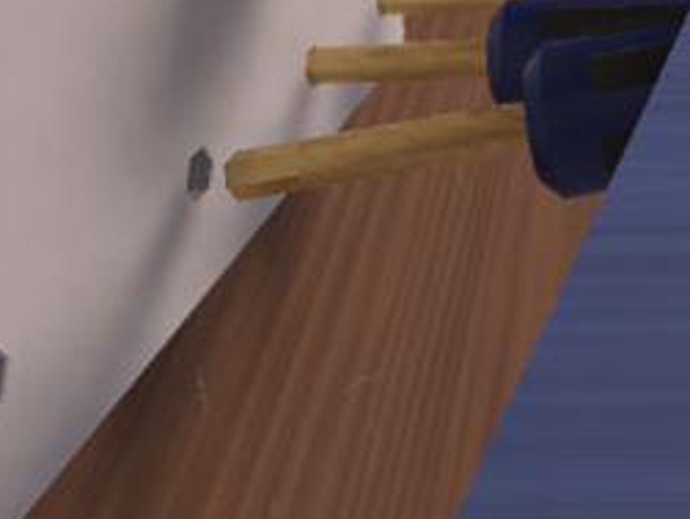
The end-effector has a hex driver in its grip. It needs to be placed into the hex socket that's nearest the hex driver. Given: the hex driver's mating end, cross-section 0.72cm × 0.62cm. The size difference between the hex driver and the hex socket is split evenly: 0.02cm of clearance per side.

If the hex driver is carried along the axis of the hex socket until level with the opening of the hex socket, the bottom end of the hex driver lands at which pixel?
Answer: [196, 178]
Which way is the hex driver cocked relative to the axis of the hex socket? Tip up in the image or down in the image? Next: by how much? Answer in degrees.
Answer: 7 deg down
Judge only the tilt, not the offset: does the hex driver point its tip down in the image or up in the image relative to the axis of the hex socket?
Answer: down
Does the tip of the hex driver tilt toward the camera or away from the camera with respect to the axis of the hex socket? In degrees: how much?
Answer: 1 deg toward
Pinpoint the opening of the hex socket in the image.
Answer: [201, 174]
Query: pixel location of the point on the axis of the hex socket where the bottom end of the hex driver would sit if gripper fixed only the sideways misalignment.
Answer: [238, 172]
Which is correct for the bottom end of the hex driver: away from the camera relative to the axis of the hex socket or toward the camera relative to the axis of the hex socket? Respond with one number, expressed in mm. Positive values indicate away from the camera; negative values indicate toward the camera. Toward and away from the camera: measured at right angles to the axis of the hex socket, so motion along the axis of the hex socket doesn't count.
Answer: -1.3
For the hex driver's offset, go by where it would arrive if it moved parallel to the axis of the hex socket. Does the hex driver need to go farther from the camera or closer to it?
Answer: Farther from the camera, by 1.3 mm.
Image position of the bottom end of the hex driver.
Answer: [233, 176]
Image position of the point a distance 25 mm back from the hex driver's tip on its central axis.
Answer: [413, 145]
